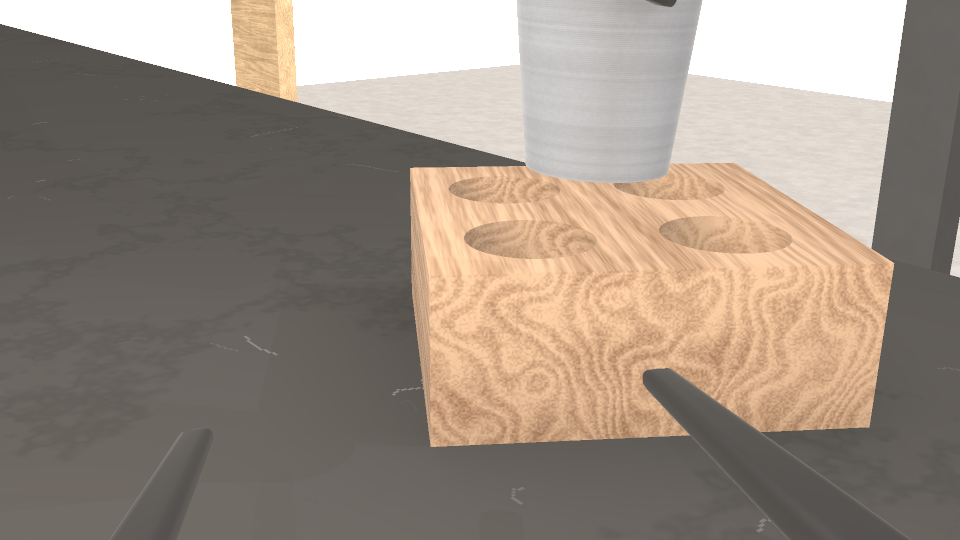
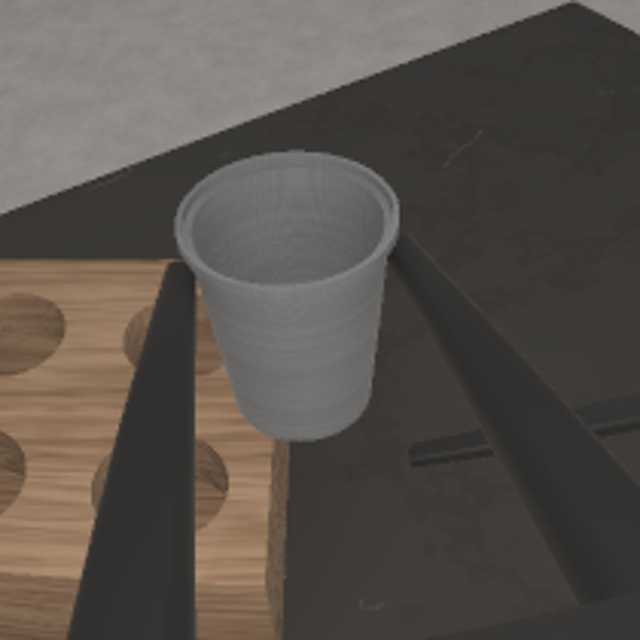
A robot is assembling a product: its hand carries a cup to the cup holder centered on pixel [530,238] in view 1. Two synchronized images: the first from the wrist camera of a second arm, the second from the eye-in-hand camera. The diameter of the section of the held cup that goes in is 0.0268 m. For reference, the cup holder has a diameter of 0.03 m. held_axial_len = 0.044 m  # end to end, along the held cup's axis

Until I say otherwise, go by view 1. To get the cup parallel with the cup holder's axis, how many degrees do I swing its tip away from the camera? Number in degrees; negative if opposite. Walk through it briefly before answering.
Tip at [596, 166]
20 mm back along its center line: [604, 58]
If it were straight, that would be at [601, 58]
The difference has a component of 0.1 px away from the camera
At about 0.68 px/mm, that's 0.1 / 0.68 = 0.1 mm
Its rear end leans asin(0.1 / 20) = 0° that way
Answer: 0
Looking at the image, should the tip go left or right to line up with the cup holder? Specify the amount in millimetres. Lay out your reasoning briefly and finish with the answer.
Tip at [596, 166], cup holder at [530, 238]
Gap along the axis ≈ 23.7 mm
Pushed straight in, it lands at [590, 285]
Its miss has a component of 61.8 px right
Scale that way ≈ 4.76 px/mm
Offset = 61.8 / 4.76 = 13.0 mm
Answer: left, 13.0 mm
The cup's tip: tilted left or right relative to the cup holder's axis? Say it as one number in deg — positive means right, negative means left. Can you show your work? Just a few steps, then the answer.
Tip at [596, 166]
20 mm back along its center line: [604, 58]
If it were straight, that would be at [601, 58]
The difference has a component of 2.5 px right
At about 5.54 px/mm, that's 2.5 / 5.54 = 0.5 mm
Its rear end leans asin(0.5 / 20) = 1° that way, so its tip points left
Answer: -1
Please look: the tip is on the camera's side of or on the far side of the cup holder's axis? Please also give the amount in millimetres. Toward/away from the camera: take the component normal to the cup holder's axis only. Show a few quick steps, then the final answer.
View 1: tip at [596, 166], cup holder at [530, 238]
View 2: tip at [303, 389], cup holder at [159, 485]
Let g be the gap along the axis, d the offset away from view 1's camera, and s the offset to the right in view 1
s ≈ 13.0 mm
In view 1 it looks 13.8 mm out along the axis: 0.96 g + 0.29 d - 0.01 s = 13.8
In view 2 it looks 32.5 mm across the axis (right is positive): -0.86 d + 0.52 s = 32.5
Solving: g = 23.6 mm, d = -29.9 mm
Answer: camera's side, 29.9 mm
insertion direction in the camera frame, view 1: [-0.01, 0.95, 0.32]
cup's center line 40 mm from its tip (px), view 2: [288, 232]
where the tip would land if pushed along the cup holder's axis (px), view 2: [309, 460]
